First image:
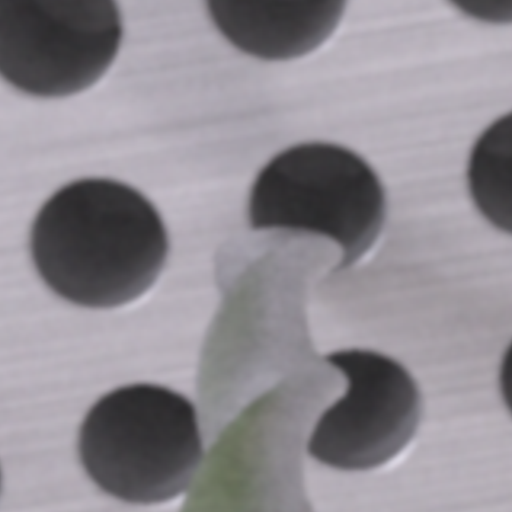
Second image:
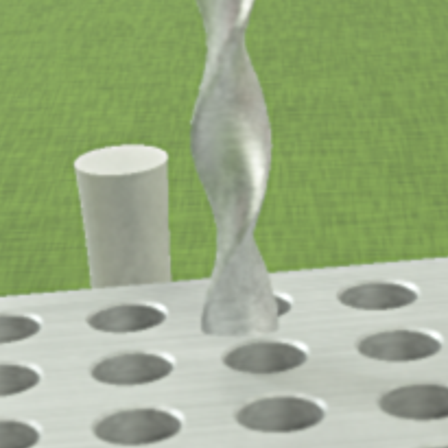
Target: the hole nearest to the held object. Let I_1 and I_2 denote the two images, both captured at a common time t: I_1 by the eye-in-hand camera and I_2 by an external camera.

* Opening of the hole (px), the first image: [317, 210]
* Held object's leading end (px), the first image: [278, 255]
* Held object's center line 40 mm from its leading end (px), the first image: [267, 474]
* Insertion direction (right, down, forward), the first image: [-0.05, -0.34, 0.94]
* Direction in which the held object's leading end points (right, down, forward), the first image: [-0.06, -0.37, 0.93]
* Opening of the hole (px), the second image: [265, 355]
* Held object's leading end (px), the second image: [239, 329]
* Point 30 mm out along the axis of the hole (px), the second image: [254, 145]
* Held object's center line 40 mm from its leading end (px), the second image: [225, 41]
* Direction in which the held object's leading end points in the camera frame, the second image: [0.09, 0.89, 0.44]
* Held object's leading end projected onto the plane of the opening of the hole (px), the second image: [241, 362]
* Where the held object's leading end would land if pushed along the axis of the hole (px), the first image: [280, 236]
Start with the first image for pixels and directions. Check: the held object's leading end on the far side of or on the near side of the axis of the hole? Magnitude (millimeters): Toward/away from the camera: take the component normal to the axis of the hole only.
Far side, 2.5 mm
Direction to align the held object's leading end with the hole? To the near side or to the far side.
Near side
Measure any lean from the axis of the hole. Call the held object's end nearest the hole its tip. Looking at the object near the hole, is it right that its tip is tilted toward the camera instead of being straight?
Yes
